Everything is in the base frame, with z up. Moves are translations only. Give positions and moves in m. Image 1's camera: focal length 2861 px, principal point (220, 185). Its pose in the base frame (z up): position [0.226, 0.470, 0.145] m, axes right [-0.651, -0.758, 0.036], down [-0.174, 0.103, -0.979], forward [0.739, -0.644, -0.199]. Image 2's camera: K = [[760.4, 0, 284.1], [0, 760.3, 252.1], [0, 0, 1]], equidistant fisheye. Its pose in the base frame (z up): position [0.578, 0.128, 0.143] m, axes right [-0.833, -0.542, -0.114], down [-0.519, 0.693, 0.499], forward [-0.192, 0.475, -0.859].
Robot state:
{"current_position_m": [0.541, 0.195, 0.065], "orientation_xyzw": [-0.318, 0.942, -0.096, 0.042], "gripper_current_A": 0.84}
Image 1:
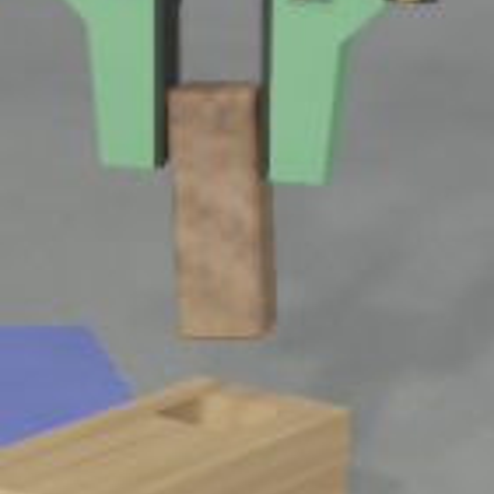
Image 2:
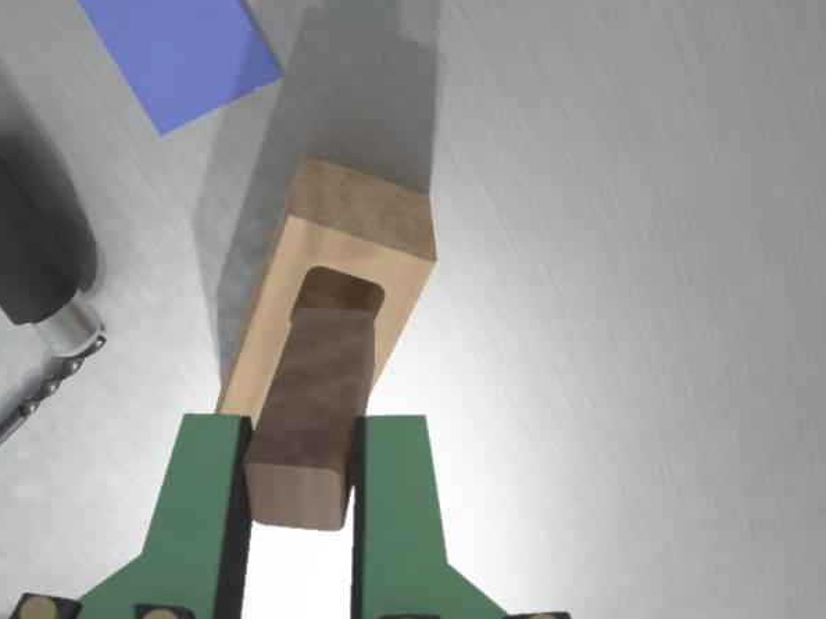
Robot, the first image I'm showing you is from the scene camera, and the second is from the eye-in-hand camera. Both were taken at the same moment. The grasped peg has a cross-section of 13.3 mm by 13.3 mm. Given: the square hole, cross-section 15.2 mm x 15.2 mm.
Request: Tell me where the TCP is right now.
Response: [0.541, 0.195, 0.065]
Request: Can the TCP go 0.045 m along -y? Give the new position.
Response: [0.541, 0.150, 0.065]
